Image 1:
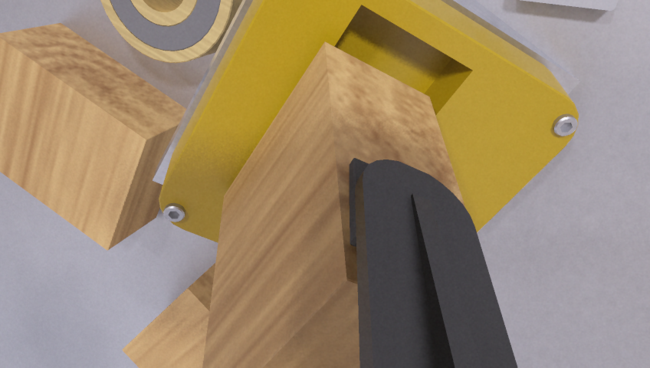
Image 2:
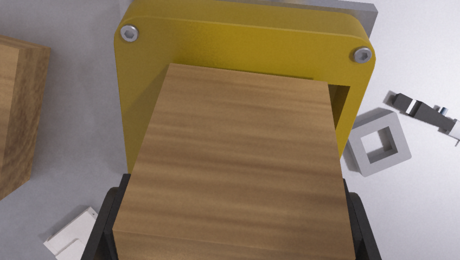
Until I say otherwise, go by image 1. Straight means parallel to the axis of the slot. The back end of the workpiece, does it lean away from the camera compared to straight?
Yes
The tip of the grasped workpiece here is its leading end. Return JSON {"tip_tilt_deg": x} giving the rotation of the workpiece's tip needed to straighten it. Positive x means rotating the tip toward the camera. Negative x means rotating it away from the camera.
{"tip_tilt_deg": -4}
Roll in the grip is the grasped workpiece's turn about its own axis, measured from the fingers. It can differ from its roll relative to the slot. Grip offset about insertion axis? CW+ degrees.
+5°
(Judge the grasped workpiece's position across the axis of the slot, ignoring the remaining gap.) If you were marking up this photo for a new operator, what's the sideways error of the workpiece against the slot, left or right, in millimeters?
Left, 8 mm
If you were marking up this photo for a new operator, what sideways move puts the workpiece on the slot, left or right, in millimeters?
Right, 8 mm
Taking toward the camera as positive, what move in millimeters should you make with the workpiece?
4 mm
